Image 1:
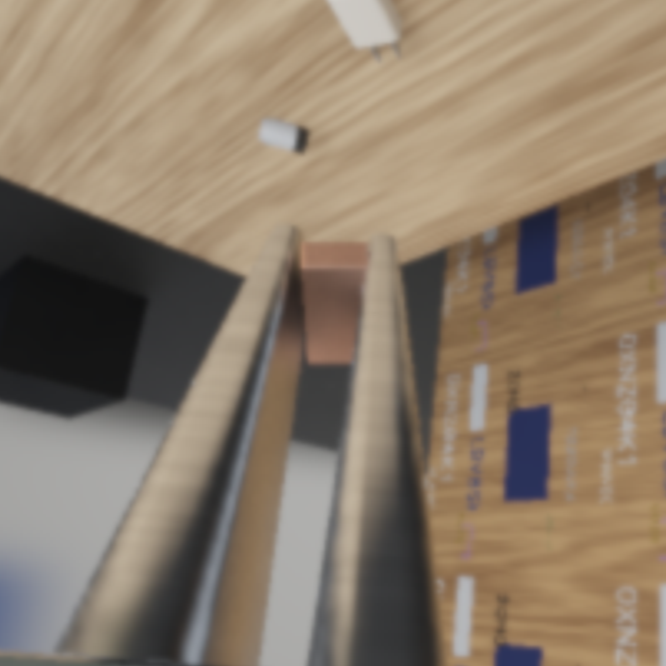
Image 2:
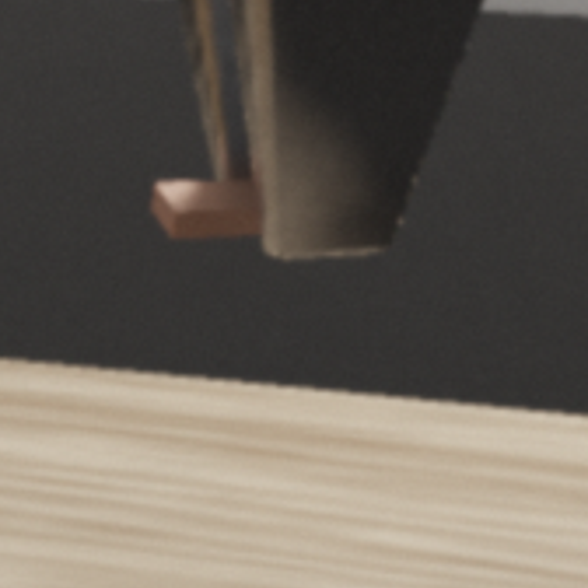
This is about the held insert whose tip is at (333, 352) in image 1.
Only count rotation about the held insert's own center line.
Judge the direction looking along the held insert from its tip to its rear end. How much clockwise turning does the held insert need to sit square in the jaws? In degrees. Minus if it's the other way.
-9

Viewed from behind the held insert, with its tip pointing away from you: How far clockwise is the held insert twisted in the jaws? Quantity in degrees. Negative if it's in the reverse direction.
-9

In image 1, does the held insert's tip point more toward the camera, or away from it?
Away
